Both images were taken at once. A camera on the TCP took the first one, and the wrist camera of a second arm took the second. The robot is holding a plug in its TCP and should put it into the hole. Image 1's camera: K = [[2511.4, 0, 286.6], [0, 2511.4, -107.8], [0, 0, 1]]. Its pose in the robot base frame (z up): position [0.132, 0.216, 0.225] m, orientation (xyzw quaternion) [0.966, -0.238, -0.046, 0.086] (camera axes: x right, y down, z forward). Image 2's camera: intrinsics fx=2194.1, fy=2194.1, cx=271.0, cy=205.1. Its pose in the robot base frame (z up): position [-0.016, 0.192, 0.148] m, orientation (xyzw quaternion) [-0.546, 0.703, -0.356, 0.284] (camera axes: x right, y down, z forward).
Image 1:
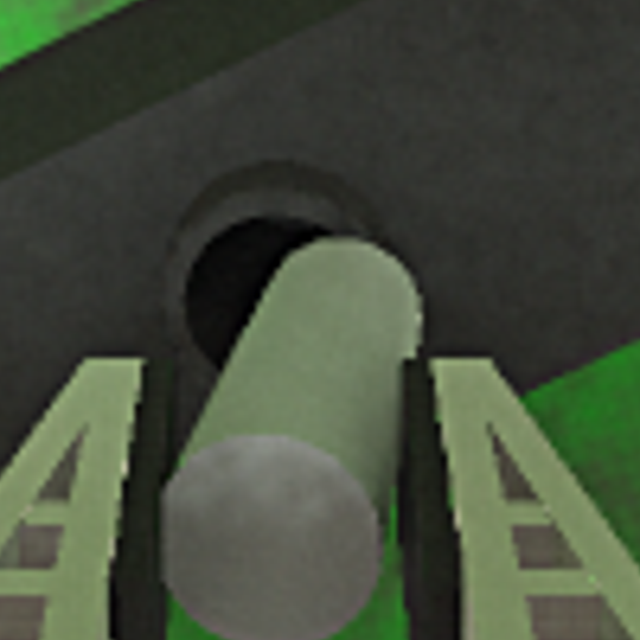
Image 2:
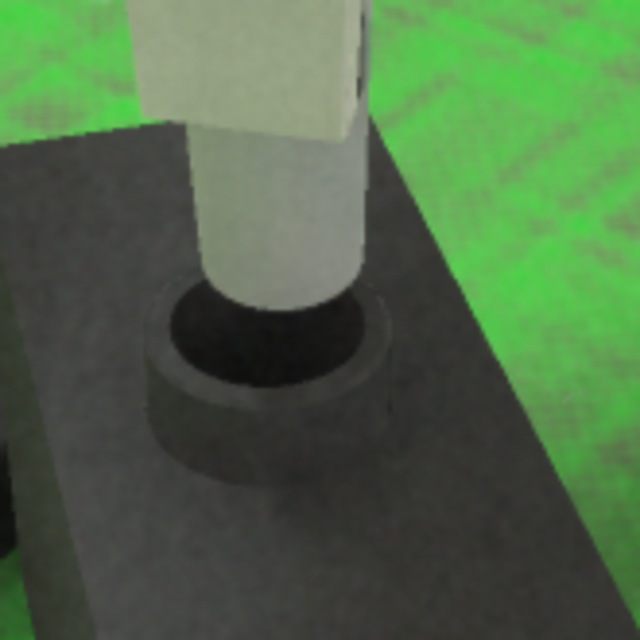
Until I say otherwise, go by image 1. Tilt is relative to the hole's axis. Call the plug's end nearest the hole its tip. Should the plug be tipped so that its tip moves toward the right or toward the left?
Its tip should move toward the left.

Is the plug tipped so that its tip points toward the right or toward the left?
Its tip points toward the right.

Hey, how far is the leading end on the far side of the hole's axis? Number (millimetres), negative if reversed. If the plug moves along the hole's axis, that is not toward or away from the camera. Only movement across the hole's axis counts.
-1

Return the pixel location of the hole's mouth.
(275, 303)

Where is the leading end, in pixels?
(342, 313)

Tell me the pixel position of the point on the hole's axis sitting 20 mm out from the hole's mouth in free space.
(258, 413)

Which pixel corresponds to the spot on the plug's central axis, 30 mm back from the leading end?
(283, 493)

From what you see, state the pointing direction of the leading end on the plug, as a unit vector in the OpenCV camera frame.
[0.14, -0.18, 0.97]

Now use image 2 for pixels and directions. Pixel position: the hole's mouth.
(267, 323)

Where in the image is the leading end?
(282, 254)

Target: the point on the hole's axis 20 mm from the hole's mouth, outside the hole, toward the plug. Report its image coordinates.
(263, 69)

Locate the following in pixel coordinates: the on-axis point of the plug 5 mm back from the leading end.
(280, 198)

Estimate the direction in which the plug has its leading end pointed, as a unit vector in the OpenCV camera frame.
[0.03, 0.76, 0.65]

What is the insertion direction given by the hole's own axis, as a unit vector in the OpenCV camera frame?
[0.01, 0.81, 0.58]

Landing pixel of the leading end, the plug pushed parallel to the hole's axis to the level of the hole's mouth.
(282, 280)

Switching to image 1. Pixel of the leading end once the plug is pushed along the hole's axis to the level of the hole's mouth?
(343, 302)
